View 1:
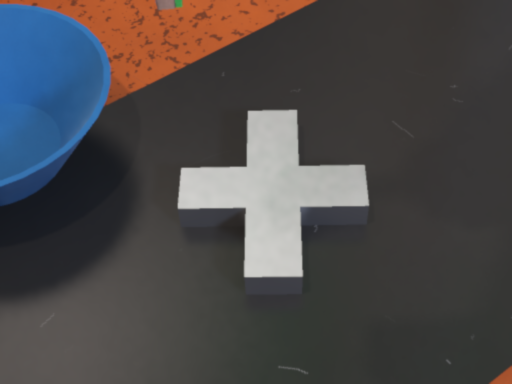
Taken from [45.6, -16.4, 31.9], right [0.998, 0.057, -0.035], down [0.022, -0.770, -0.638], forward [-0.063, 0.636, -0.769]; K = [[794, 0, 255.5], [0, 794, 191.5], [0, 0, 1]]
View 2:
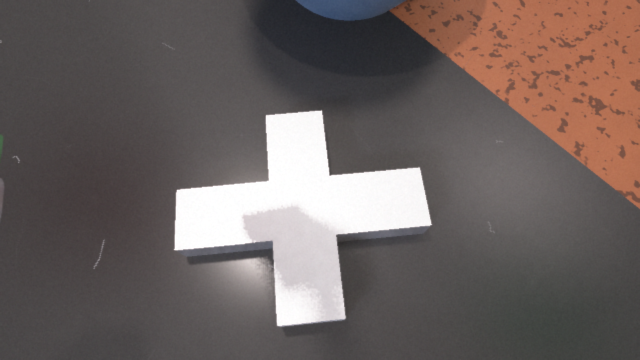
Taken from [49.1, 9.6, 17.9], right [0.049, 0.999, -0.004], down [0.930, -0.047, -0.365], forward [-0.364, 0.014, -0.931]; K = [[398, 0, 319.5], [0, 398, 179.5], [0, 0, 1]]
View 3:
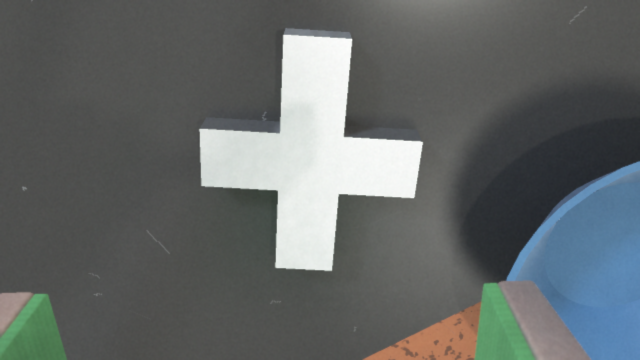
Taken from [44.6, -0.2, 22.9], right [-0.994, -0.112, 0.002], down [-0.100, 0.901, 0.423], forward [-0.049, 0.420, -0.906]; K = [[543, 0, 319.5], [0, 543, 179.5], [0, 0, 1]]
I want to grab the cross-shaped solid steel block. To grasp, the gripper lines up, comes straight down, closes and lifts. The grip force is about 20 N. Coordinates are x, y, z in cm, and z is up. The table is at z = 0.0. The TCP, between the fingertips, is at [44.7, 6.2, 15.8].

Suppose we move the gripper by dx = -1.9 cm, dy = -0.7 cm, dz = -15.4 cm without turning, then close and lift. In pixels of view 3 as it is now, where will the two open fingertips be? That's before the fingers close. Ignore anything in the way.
[265, 82] and [428, 78]

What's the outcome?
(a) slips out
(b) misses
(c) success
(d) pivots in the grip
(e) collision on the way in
c
